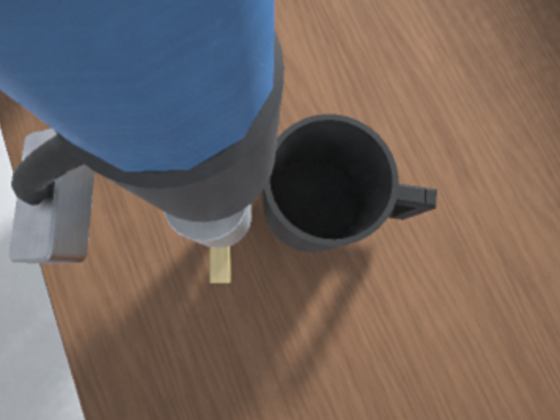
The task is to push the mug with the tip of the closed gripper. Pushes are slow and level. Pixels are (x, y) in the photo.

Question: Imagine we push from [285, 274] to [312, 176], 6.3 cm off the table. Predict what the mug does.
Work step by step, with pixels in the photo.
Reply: In the photo, it goes mostly up.
The center of mass is at [327, 195]. Projected to the push's height, it's at [333, 188].
The push's line passes left of the center of mass.
Pushing up, left of the center of mass, turns it clockwise.
Answer: It slides, and turns clockwise by about 35° (seen from above).
